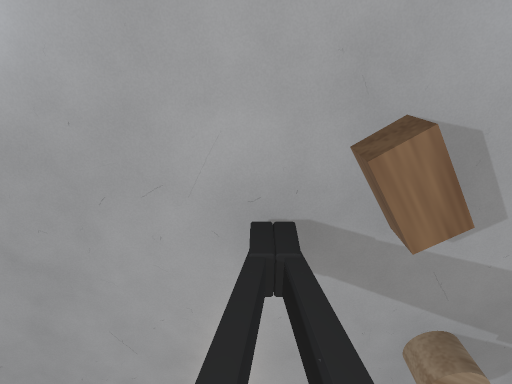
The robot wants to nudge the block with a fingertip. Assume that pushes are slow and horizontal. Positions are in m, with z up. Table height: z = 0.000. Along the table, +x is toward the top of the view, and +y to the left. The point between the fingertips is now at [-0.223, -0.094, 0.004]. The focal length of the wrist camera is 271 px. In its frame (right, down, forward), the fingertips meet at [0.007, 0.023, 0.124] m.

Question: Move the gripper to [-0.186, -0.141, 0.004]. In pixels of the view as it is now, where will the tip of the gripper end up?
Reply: [392, 163]

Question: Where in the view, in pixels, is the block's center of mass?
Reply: [410, 185]

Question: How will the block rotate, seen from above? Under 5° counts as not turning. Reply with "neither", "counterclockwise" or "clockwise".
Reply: clockwise

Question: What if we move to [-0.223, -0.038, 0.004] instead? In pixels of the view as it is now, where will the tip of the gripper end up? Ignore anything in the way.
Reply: [149, 241]
